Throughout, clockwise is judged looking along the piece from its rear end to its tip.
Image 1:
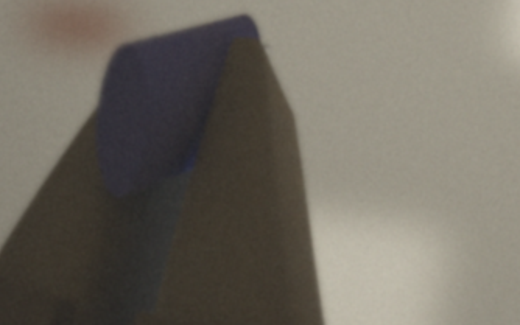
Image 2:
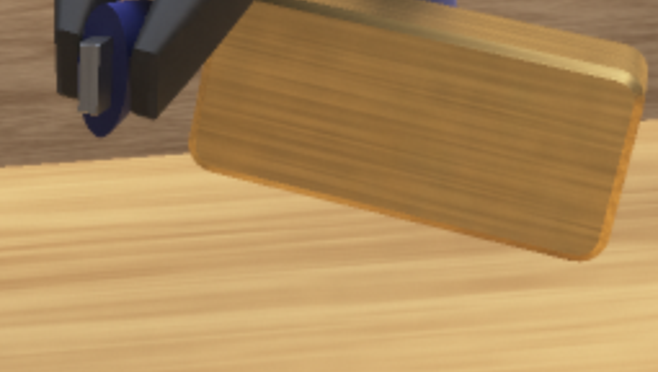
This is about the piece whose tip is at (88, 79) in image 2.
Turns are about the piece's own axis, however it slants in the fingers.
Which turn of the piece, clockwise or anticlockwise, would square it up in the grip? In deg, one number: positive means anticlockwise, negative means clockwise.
11
